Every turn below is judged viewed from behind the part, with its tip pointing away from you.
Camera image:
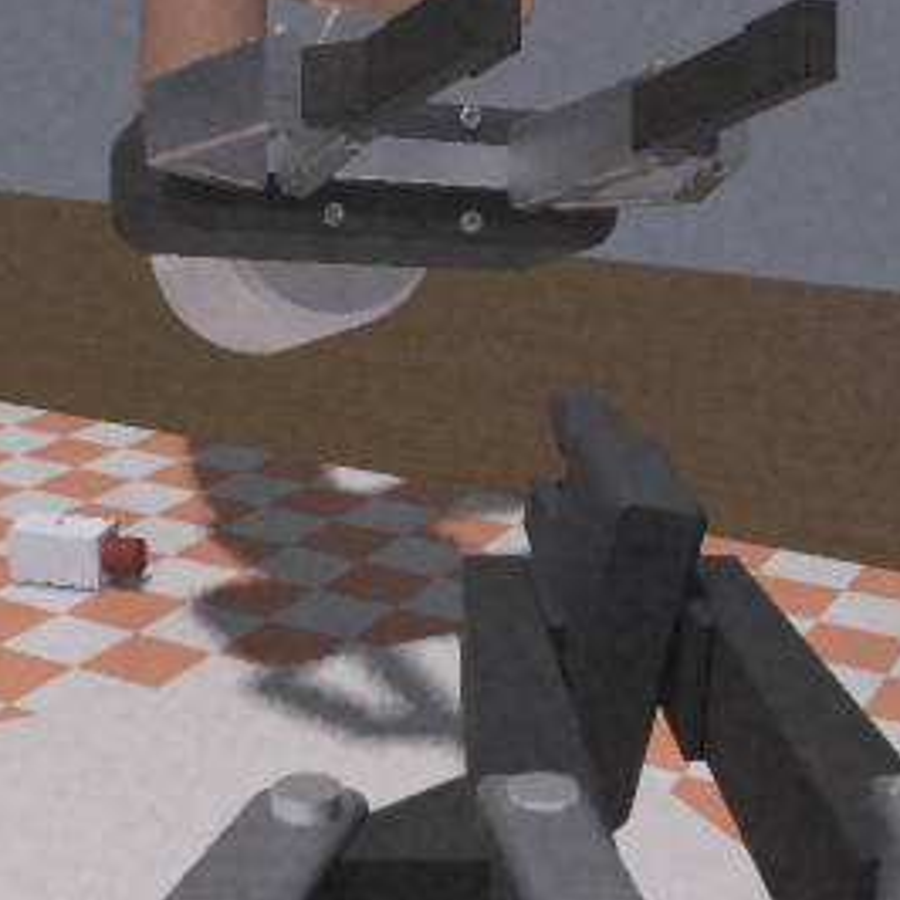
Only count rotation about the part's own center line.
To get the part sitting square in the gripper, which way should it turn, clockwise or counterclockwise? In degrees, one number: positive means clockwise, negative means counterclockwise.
-9.7
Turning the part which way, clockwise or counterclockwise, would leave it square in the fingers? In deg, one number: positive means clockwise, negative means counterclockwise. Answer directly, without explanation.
-9.7
